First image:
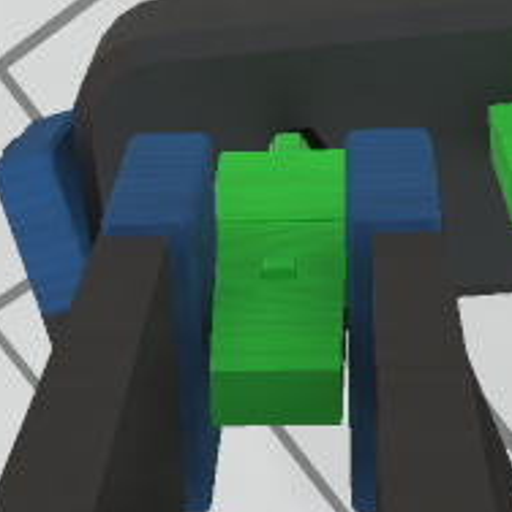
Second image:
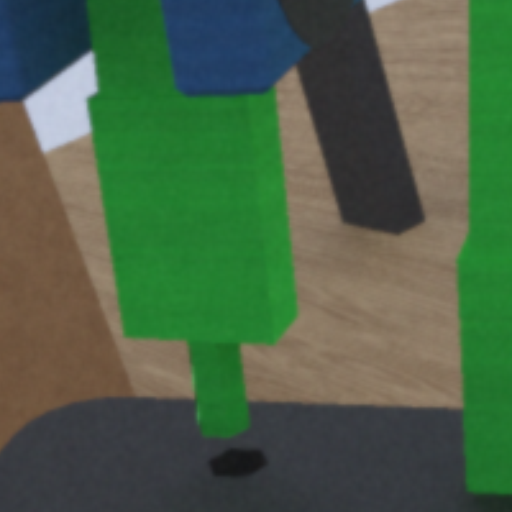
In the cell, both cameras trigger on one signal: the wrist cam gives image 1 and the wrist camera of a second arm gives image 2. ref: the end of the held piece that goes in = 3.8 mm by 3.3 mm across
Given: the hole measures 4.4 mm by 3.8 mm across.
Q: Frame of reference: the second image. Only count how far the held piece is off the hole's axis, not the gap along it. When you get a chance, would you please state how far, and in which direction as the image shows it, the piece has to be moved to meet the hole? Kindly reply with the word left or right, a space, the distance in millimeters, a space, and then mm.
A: right 1 mm
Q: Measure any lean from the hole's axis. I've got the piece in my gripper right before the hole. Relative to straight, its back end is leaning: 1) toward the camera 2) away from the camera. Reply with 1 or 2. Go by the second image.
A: 2
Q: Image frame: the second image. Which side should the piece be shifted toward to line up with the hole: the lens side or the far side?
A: the lens side
